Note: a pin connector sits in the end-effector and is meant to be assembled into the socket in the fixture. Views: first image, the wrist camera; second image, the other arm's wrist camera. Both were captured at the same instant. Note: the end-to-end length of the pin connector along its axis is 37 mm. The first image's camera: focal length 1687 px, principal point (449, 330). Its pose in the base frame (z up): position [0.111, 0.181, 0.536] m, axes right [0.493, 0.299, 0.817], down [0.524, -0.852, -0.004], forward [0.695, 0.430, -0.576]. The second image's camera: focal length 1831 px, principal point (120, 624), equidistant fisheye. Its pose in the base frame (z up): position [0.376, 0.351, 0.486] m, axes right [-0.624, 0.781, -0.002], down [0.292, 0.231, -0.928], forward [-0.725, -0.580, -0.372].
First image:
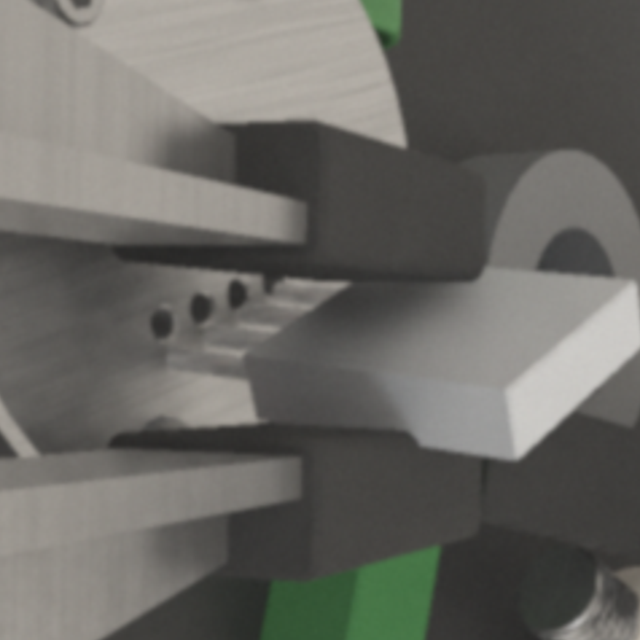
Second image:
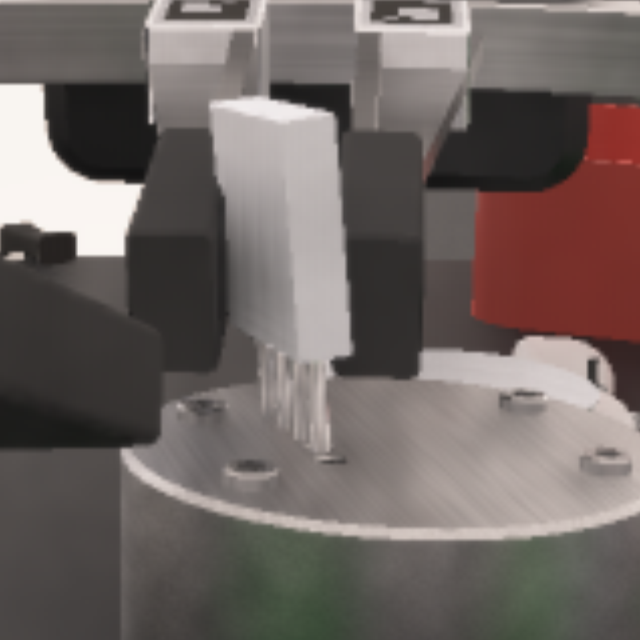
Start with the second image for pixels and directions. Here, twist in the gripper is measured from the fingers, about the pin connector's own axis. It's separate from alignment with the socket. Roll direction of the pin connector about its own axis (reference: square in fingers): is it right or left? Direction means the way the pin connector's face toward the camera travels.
Right

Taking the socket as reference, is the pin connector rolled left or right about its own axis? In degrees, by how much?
8° right

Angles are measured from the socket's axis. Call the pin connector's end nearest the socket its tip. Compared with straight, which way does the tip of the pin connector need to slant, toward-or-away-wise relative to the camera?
Toward the camera

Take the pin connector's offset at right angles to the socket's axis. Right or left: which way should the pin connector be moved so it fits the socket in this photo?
right

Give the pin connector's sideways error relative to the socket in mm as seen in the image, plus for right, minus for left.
-2 mm

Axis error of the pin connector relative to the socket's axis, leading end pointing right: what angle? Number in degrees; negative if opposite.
6

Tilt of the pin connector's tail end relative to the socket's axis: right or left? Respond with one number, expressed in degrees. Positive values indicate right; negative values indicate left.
-6

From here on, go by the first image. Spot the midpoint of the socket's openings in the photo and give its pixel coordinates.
(221, 301)

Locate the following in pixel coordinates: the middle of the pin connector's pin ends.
(228, 324)

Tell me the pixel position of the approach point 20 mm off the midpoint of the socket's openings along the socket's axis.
(393, 298)

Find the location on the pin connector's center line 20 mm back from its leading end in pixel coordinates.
(405, 345)

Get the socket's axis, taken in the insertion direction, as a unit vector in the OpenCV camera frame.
[-0.82, 0.00, 0.58]

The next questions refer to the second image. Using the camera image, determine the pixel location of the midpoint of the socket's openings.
(313, 441)

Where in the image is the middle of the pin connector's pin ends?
(295, 433)

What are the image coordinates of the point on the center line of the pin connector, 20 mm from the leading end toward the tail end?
(282, 261)

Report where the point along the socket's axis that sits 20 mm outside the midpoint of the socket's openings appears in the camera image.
(319, 268)

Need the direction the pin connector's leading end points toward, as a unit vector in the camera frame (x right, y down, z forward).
[0.10, 0.92, 0.39]

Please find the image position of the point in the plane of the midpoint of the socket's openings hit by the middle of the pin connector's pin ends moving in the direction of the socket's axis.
(295, 440)

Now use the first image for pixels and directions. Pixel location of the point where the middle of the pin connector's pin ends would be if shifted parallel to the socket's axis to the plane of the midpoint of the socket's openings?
(221, 324)

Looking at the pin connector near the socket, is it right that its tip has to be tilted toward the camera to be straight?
No
